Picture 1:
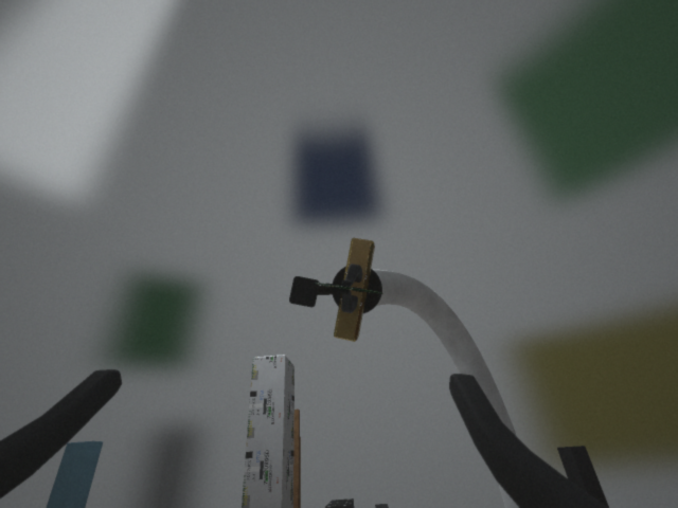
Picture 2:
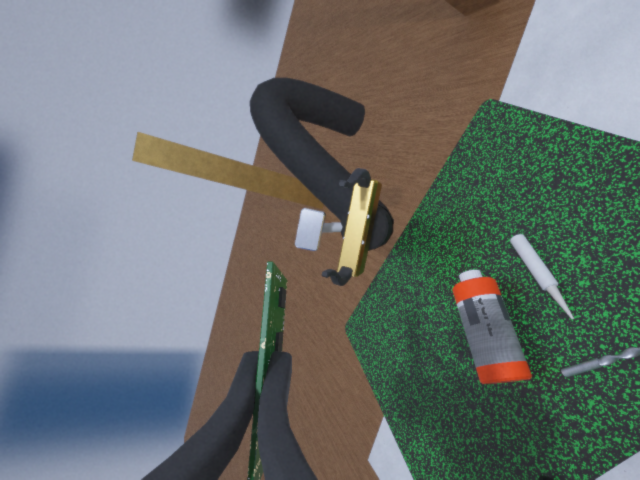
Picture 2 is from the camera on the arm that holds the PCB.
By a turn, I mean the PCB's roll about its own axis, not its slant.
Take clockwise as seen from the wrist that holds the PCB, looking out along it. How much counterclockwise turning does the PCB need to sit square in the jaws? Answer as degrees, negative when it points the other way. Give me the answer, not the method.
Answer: 2
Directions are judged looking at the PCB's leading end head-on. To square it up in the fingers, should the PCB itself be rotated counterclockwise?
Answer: no
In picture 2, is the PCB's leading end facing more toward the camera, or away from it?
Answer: away
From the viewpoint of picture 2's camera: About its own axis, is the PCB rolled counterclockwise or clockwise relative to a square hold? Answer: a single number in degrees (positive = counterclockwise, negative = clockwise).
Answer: -2
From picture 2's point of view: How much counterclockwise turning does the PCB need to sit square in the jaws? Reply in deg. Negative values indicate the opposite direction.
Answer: 2
